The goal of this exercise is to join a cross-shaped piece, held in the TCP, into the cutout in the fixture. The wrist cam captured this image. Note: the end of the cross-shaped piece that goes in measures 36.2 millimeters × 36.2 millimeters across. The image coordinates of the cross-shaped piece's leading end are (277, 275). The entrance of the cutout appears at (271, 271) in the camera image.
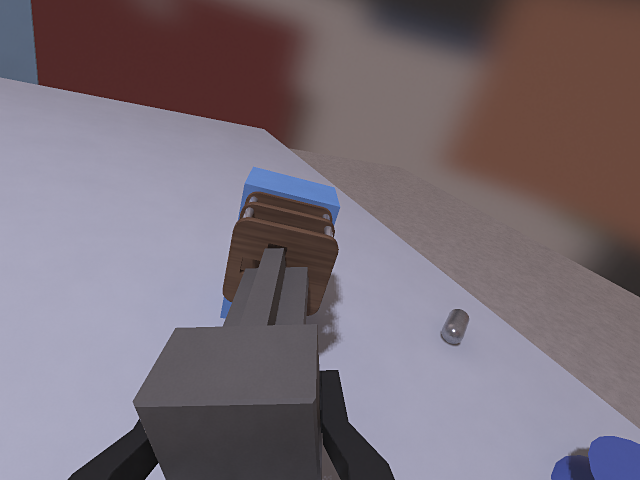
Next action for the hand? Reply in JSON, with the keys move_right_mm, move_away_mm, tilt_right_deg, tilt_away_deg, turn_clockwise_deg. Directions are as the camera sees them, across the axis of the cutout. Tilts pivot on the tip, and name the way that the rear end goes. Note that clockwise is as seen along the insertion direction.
{"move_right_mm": -3.6, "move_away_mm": -0.3, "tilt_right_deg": 3, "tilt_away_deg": 0, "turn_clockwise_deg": 18}
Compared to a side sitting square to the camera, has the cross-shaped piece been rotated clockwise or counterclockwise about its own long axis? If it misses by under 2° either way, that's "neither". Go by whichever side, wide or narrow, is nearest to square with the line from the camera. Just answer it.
Counterclockwise
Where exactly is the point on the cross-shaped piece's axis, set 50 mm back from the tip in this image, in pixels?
(264, 335)
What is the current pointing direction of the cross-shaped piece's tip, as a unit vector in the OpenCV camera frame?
[0.00, -0.44, 0.90]
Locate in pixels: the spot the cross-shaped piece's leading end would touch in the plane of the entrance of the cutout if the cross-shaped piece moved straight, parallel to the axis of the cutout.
(277, 272)
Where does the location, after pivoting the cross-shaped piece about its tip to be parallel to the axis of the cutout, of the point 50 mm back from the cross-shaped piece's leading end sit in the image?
(270, 336)
